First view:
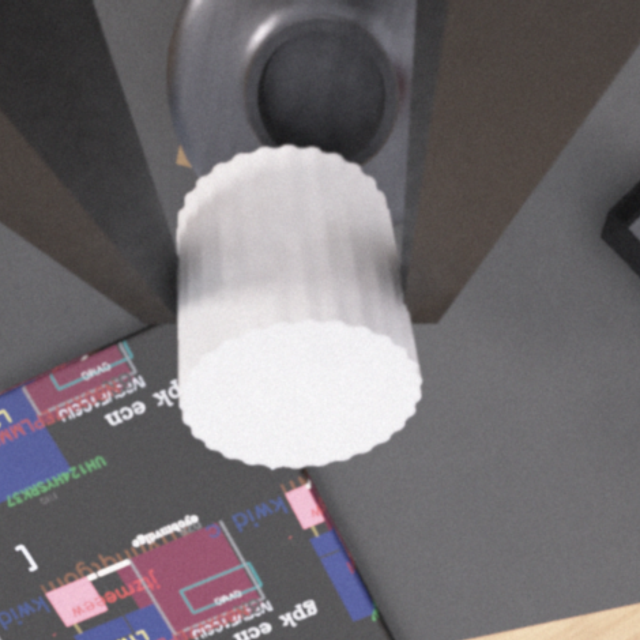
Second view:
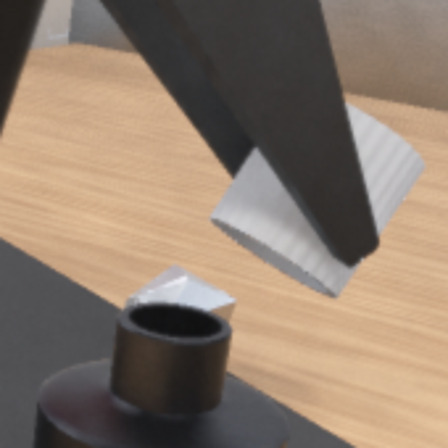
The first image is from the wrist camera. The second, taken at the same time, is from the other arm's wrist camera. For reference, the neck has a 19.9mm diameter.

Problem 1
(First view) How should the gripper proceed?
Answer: Tilt the held lid's rear end 5.8° left and 31.8° up in the image, pivoting on its leading end. Move the held lid 0.0044 m right and 0.0141 m up in the image. Then slide it straight on.
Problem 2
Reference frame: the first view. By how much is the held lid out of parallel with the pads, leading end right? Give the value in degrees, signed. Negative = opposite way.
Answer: -6.9
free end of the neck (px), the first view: (321, 99)
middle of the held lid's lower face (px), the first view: (284, 230)
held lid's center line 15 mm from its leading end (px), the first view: (294, 324)
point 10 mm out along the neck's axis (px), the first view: (319, 106)
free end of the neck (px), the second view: (175, 321)
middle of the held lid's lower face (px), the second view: (272, 258)
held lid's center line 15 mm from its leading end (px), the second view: (322, 183)
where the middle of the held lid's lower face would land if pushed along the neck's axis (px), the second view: (260, 328)
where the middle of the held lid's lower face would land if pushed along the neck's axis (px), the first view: (290, 210)
